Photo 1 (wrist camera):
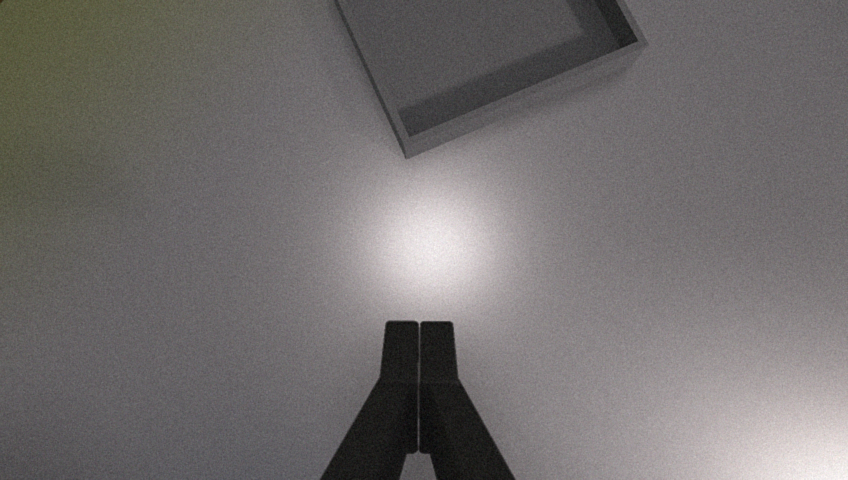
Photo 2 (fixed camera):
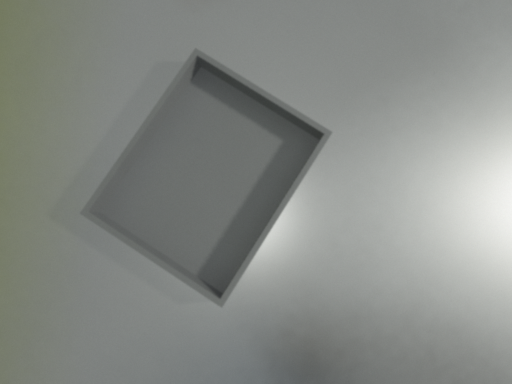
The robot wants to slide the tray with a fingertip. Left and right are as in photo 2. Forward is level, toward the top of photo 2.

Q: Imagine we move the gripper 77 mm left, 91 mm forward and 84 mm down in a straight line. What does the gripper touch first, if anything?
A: The tray
